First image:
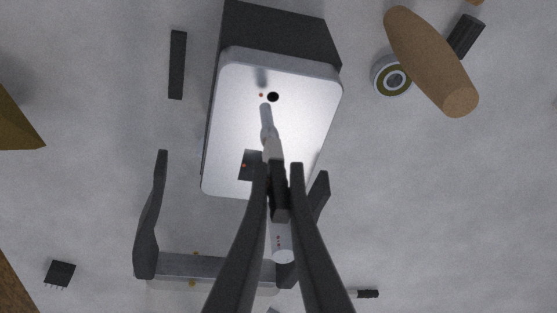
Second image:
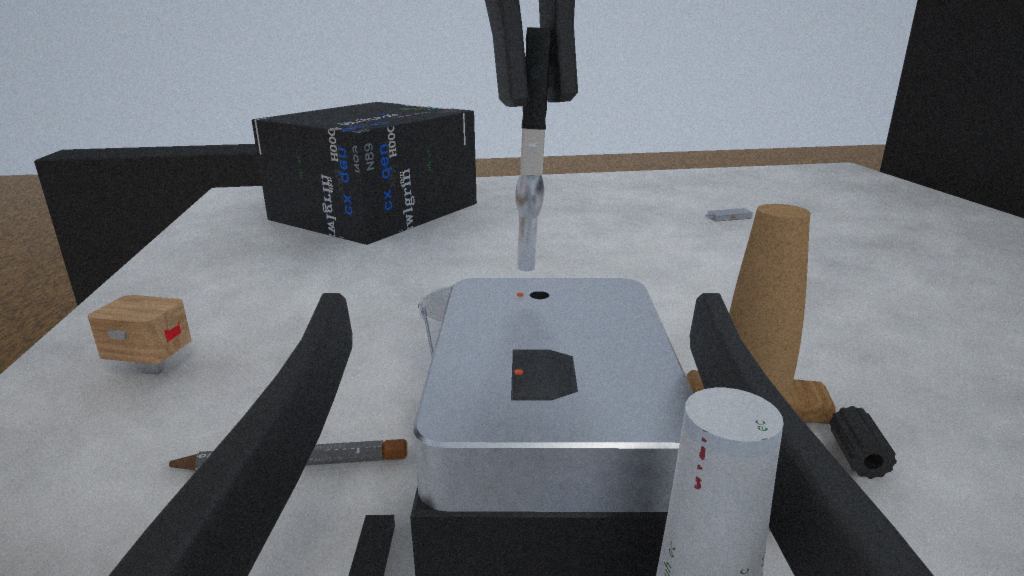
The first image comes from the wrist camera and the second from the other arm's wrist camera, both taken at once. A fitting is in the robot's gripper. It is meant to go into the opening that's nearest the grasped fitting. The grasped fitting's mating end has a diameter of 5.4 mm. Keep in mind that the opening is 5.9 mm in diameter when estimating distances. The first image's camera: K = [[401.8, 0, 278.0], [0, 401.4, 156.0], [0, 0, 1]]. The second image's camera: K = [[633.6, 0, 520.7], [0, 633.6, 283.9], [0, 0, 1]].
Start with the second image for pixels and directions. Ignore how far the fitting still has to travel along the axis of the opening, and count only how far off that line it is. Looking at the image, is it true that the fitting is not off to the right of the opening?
Yes
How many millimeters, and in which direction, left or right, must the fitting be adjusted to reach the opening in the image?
4.1 mm, right
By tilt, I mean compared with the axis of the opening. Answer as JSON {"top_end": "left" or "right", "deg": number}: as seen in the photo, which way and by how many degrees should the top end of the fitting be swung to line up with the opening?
{"top_end": "left", "deg": 3}
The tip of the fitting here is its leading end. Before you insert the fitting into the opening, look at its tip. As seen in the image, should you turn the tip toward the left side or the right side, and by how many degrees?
The right side, 3 degrees
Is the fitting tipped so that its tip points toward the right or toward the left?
Its tip points toward the left.
